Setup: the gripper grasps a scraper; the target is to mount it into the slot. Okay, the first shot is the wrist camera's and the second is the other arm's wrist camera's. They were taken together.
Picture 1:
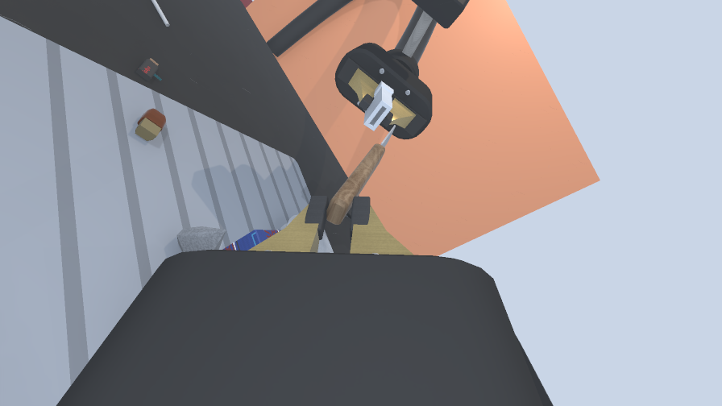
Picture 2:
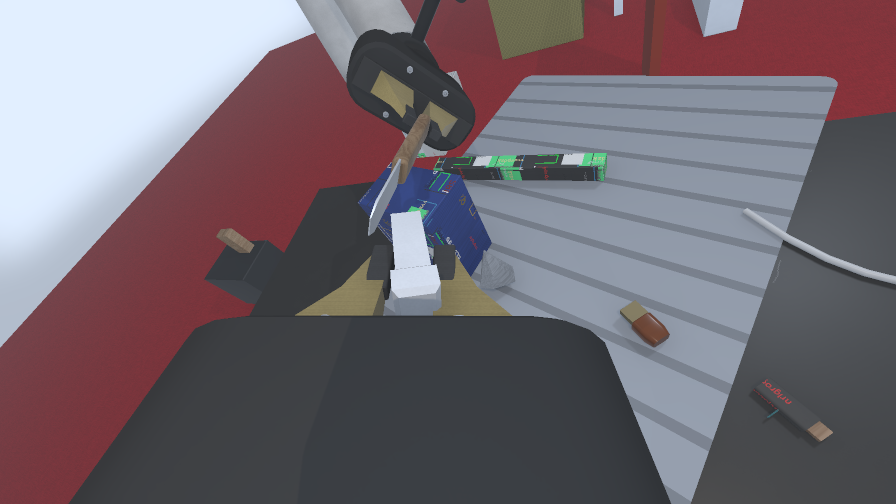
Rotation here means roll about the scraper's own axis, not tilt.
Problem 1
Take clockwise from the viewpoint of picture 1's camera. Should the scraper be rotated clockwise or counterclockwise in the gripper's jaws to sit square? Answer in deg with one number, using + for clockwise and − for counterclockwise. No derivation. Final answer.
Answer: -22
